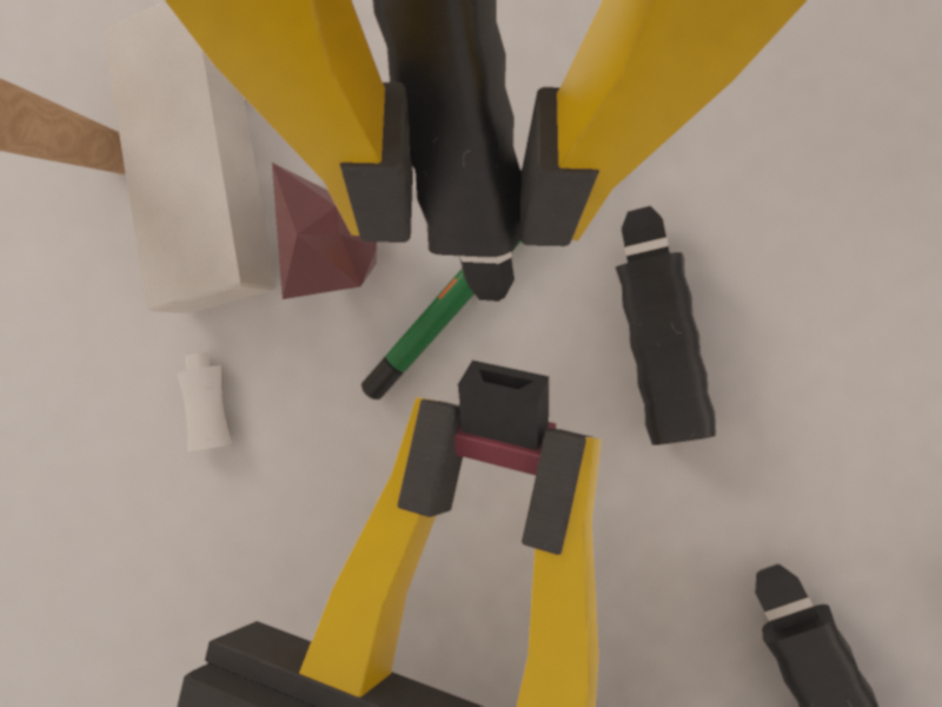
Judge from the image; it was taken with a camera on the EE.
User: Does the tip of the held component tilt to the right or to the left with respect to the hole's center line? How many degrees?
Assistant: 6.2 deg right

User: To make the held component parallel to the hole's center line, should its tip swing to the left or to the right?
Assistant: left

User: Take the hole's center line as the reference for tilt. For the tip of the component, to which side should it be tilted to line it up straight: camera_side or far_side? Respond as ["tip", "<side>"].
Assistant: ["tip", "far_side"]

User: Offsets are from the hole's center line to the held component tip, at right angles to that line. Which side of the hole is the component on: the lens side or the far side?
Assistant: the lens side

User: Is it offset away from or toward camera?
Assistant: Toward

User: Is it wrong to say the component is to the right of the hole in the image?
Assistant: Yes

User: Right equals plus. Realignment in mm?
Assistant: 2 mm

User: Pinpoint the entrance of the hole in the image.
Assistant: (503, 380)

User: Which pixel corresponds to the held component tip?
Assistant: (489, 299)

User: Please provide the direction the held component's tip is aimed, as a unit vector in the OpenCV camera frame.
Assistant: [0.17, 0.78, 0.60]

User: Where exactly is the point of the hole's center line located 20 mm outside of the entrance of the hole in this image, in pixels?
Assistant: (500, 311)

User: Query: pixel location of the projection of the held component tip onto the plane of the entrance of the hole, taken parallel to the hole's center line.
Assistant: (494, 384)

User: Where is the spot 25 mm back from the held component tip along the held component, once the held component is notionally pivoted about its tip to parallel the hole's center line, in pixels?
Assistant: (484, 191)
